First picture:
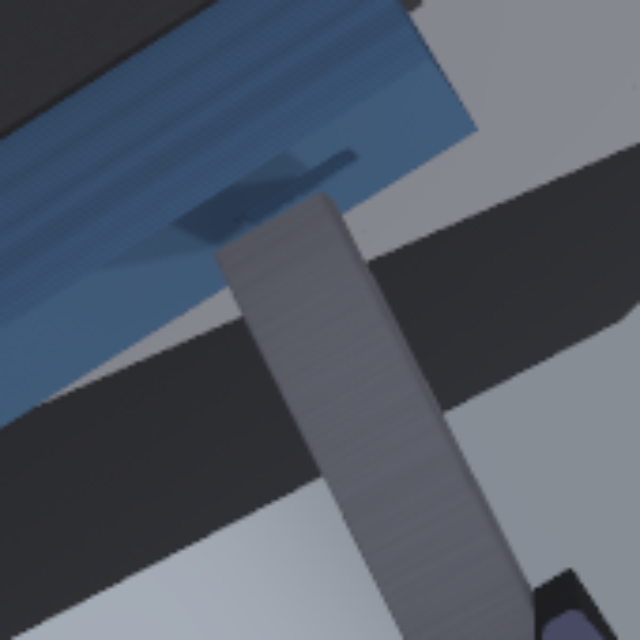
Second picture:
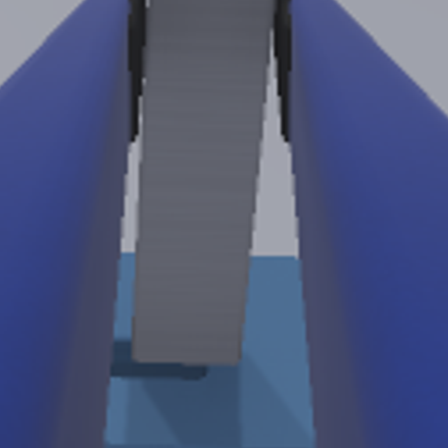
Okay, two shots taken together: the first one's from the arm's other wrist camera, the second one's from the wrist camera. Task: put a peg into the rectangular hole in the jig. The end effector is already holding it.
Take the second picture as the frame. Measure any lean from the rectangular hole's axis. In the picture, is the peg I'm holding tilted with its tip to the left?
Yes
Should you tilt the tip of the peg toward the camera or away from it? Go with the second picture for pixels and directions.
toward
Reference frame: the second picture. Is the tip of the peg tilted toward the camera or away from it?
away
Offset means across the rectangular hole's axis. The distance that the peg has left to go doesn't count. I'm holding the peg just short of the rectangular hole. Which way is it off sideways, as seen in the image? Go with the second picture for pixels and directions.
Right.
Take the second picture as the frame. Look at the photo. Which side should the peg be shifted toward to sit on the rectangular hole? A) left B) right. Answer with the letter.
A
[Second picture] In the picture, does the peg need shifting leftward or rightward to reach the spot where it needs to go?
It needs shifting leftward.
